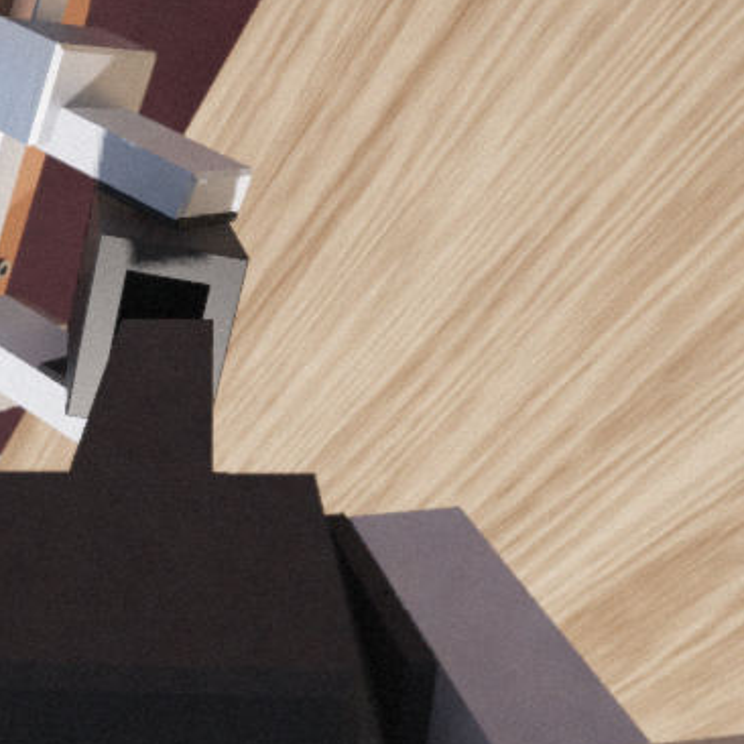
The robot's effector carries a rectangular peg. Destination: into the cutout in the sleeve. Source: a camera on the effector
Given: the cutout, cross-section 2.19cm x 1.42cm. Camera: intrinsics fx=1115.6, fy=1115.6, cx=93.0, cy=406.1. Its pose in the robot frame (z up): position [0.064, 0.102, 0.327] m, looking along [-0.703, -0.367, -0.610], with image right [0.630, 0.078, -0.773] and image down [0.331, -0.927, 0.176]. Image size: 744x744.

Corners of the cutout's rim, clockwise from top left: (126, 269), (211, 284), (182, 406), (101, 393)
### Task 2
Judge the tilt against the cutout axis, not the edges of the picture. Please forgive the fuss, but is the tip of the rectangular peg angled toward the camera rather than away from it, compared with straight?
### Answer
No
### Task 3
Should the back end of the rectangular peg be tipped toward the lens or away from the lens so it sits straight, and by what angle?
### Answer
Away from the lens, 5°
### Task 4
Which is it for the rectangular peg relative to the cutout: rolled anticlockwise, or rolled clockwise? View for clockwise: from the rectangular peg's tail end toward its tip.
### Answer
Anticlockwise
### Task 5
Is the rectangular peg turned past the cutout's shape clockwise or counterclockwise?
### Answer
counterclockwise
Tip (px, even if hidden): (168, 388)
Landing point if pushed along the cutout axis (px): (155, 326)
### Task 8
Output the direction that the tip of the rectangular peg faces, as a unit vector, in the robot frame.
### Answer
[-0.70, -0.06, -0.71]
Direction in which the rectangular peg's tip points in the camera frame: [0.10, -0.30, 0.95]
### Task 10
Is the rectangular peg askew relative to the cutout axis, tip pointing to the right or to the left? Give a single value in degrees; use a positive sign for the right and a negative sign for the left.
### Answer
+6
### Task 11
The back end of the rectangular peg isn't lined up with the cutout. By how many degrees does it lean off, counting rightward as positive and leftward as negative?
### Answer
-6°
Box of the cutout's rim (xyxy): [101, 269, 211, 406]
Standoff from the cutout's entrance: 2.90 cm
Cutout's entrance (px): (155, 339)
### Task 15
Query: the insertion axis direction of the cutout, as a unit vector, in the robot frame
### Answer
[-0.78, 0.00, -0.62]
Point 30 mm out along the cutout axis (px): (168, 406)
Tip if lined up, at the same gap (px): (167, 403)
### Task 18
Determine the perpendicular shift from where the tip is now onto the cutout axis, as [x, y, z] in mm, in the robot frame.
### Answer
[0.1, -2.4, -0.1]
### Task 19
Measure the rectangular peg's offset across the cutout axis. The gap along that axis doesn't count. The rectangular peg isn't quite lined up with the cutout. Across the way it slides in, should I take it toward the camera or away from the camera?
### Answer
away
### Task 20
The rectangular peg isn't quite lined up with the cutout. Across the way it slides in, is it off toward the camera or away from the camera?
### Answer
toward
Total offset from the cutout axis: 0.24 cm
